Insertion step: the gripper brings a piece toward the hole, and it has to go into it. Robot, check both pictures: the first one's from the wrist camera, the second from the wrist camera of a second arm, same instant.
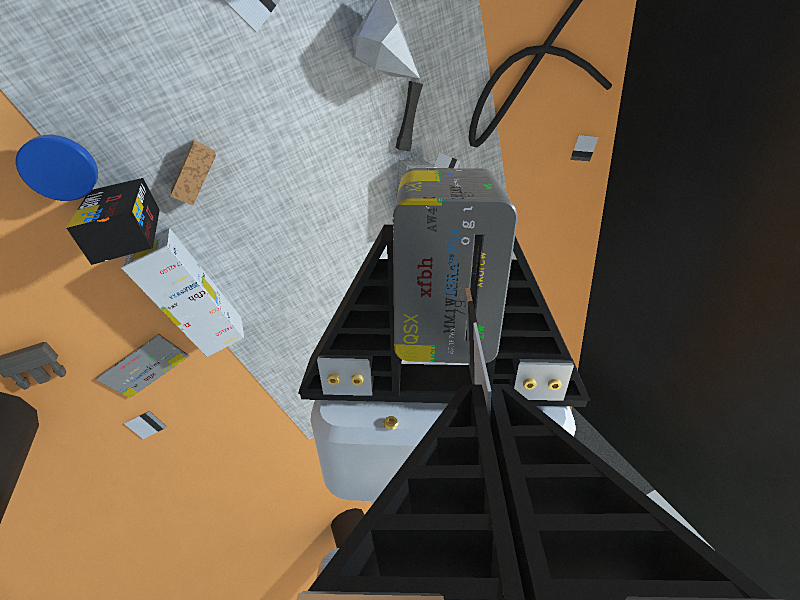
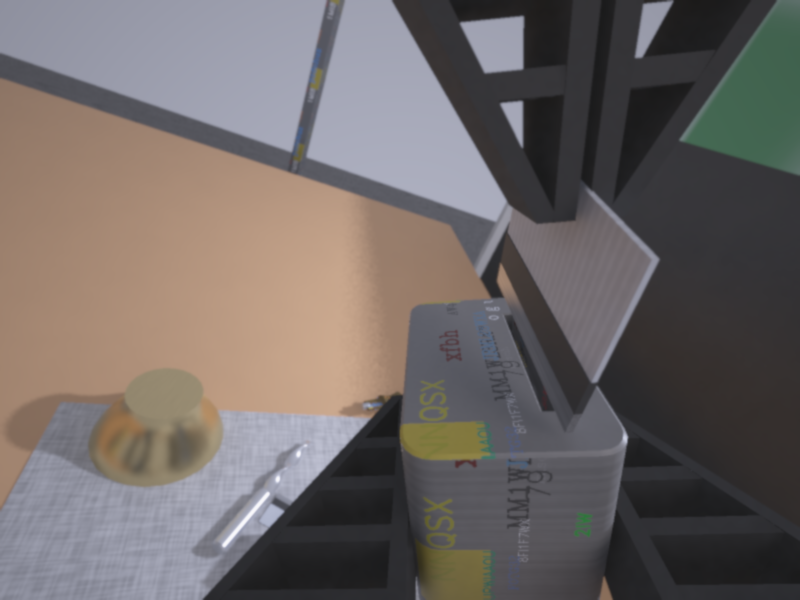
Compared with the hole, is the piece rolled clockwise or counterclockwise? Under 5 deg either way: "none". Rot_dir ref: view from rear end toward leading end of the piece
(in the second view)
Counterclockwise
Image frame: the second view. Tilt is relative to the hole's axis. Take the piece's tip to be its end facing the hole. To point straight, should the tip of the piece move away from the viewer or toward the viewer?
toward
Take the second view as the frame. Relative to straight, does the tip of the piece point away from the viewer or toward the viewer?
away
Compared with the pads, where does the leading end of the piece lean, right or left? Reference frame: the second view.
Left
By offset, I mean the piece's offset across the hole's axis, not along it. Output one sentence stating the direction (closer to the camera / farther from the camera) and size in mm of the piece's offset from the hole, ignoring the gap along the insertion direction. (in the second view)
The piece is 7 mm closer to the camera.
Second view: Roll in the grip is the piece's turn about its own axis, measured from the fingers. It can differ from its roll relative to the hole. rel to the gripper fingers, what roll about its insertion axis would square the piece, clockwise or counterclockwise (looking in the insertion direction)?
clockwise
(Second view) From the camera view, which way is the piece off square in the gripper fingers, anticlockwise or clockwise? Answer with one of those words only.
anticlockwise
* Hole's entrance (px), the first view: [473, 291]
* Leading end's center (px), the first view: [468, 328]
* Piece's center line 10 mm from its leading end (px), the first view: [475, 362]
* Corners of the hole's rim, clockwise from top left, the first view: [475, 235], [483, 235], [472, 341], [465, 340]
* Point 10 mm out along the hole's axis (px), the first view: [478, 312]
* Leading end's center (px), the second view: [528, 343]
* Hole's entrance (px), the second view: [524, 352]
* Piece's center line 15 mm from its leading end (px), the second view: [552, 261]
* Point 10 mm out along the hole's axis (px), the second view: [526, 298]
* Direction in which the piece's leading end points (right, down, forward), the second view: [0.01, 0.75, 0.66]
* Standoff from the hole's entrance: 6 mm
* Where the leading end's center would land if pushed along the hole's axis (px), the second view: [526, 376]
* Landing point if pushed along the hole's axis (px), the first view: [466, 316]
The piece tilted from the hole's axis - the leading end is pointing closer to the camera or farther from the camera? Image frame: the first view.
Closer
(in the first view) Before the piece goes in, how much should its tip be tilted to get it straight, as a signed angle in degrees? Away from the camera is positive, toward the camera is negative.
+18.5°
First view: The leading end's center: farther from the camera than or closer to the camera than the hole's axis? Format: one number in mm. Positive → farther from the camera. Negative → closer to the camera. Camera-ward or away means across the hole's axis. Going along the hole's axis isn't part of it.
7
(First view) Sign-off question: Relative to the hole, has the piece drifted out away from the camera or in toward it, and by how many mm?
Out away from the camera, 7 mm
